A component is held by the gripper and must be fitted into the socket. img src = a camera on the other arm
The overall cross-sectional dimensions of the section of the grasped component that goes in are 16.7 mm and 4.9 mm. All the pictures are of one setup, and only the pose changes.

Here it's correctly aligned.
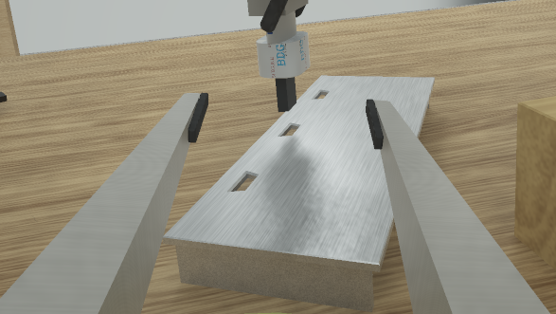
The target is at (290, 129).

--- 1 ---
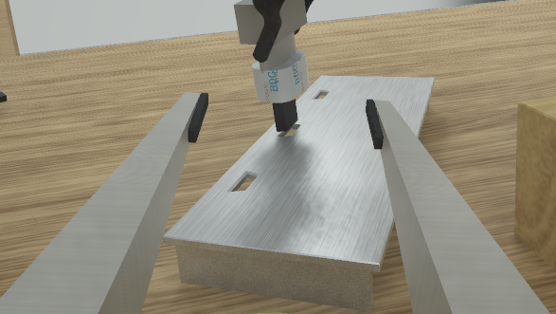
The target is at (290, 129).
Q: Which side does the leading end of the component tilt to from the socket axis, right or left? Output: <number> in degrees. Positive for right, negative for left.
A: 3
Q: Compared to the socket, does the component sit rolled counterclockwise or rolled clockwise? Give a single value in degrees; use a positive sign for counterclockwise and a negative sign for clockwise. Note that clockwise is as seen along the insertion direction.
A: -9
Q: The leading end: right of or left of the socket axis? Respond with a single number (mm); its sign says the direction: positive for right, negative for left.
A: -1
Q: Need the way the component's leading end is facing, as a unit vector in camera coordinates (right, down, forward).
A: [0.12, 0.93, 0.34]
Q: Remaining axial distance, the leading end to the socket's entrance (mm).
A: 2 mm

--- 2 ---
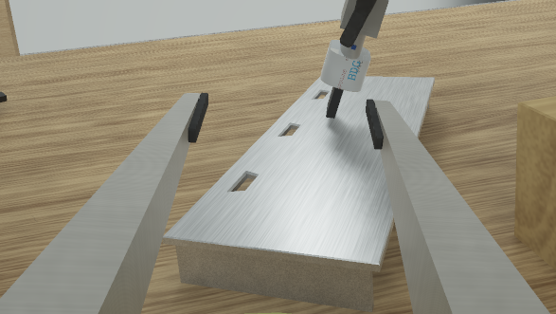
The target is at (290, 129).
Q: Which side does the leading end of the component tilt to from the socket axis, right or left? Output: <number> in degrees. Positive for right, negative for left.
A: -19
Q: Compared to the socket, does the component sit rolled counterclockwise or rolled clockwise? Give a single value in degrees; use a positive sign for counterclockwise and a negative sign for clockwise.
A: 13
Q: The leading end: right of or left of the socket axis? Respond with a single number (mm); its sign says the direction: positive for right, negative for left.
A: 22
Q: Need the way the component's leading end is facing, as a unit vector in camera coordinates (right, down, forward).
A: [-0.26, 0.92, 0.30]
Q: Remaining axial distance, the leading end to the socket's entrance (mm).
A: 3 mm

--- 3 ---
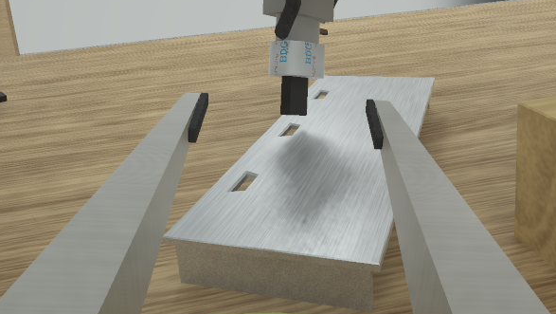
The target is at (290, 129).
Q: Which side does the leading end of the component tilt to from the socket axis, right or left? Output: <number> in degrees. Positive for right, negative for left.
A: -7
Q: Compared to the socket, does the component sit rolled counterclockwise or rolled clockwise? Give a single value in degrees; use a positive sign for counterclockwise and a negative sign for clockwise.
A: -24
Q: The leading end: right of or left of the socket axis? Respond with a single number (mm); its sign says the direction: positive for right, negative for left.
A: 3
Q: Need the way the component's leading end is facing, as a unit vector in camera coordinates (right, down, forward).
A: [-0.04, 0.99, -0.09]
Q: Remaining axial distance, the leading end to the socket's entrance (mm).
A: 8 mm

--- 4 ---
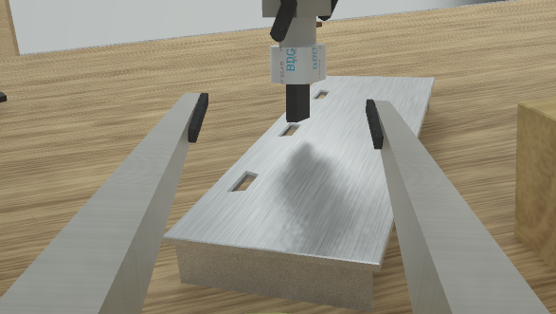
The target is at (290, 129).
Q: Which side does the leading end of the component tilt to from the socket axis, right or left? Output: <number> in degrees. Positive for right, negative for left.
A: -4
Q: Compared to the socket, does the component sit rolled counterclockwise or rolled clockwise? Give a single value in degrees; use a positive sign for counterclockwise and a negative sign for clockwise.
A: -11
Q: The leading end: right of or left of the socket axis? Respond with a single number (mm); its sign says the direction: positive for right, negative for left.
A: 5
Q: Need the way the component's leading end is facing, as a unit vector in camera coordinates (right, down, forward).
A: [0.01, 0.99, 0.11]
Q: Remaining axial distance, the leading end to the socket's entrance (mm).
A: 10 mm

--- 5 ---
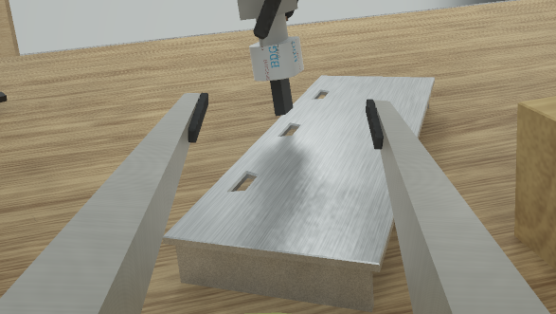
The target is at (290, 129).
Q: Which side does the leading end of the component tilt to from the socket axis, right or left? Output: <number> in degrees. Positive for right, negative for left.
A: 4
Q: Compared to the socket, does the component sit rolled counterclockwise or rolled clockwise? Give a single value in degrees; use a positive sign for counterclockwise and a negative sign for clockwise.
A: 2
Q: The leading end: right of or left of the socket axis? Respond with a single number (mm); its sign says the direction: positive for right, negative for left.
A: -2
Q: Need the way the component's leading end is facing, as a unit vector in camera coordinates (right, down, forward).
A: [0.14, 0.98, 0.15]
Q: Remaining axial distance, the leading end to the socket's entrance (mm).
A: 10 mm

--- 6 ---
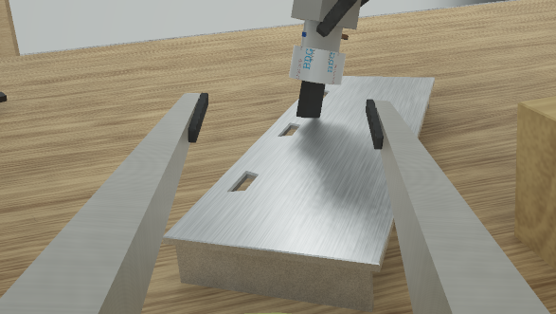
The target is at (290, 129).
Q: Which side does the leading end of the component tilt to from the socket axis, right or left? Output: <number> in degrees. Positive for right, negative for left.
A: -14
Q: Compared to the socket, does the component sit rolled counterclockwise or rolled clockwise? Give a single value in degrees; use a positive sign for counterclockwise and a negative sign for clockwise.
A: -21
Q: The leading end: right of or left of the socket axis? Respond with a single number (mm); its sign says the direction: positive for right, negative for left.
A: 10
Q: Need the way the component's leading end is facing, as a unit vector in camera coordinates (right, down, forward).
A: [-0.16, 0.99, 0.02]
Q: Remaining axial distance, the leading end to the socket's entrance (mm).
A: 3 mm

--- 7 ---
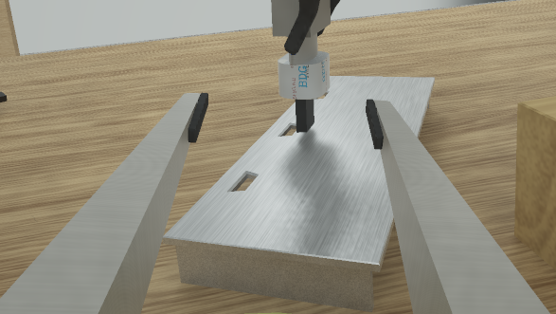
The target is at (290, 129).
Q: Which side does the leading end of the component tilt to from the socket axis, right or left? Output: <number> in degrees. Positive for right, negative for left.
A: -2
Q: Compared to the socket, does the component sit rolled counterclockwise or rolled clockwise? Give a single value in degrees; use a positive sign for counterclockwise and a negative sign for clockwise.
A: 0
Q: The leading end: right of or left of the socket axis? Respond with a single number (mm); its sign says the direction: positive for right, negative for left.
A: 8
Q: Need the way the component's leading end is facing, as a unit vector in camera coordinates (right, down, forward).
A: [0.03, 0.97, 0.24]
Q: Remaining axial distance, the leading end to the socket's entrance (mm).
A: 2 mm
